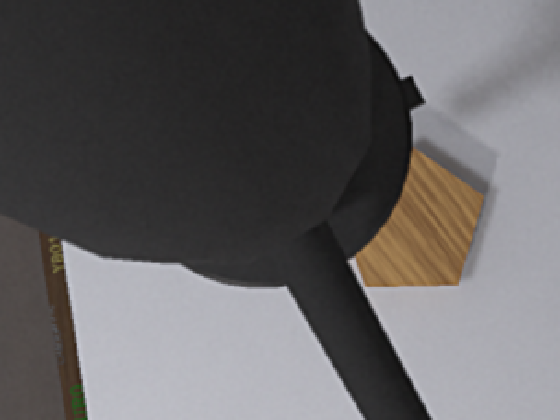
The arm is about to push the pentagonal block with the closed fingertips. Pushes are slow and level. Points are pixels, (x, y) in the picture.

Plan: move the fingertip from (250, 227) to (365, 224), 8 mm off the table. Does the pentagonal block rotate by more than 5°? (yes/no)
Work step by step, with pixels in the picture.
In the picture, it goes mostly right.
The center of mass is at (409, 222).
The push's line passes through the center of mass.
Pushing right, through the center of mass, slides it with almost no turn.
Answer: no
